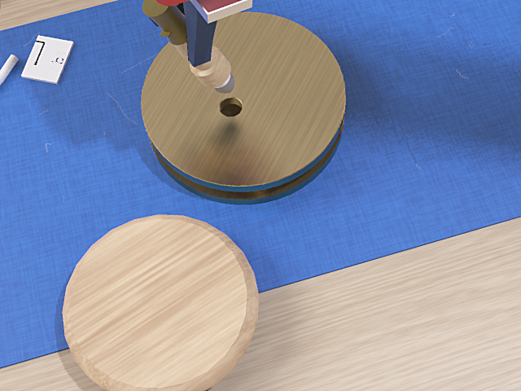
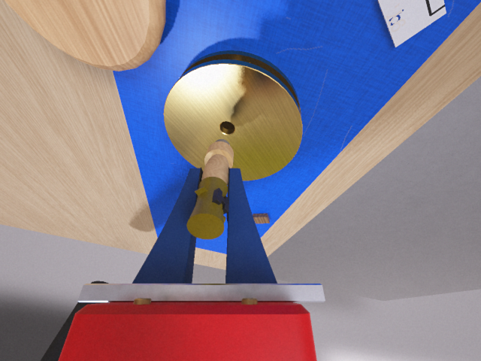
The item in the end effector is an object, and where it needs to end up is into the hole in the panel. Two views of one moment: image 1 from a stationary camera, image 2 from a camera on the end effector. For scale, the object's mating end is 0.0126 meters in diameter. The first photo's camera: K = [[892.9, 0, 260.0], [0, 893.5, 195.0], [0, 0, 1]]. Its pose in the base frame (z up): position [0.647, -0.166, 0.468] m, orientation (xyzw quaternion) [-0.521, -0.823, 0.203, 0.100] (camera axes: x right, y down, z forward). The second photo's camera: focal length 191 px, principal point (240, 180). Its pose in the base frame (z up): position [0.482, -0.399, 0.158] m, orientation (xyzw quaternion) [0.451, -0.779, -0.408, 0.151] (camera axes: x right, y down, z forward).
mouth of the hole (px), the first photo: (230, 106)
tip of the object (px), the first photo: (227, 87)
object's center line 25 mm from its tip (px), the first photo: (209, 65)
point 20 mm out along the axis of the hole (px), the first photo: (228, 87)
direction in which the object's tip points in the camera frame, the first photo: [0.37, 0.37, 0.85]
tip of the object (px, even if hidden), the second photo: (222, 144)
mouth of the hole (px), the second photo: (227, 128)
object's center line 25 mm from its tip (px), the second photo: (219, 158)
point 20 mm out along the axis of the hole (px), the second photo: (222, 143)
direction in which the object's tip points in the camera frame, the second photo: [0.00, -0.55, 0.83]
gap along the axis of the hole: 20.7 mm
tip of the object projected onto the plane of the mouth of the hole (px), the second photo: (227, 128)
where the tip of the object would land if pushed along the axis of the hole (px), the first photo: (230, 106)
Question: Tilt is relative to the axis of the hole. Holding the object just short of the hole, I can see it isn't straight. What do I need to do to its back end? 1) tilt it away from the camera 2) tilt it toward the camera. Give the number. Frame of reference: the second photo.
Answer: 1
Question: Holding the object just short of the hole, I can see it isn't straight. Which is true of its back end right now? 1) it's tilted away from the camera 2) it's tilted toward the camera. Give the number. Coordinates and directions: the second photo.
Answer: 2
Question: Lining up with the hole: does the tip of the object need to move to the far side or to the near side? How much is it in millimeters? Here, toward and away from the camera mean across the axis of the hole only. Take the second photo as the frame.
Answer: 0.1 mm to the far side
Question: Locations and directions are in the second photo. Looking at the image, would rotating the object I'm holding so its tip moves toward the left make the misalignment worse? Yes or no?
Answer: Yes
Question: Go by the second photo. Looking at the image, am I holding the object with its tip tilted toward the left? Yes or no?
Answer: Yes
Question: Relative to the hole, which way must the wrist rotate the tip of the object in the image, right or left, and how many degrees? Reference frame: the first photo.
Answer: Left, 19 degrees
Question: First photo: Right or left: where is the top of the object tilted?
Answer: left
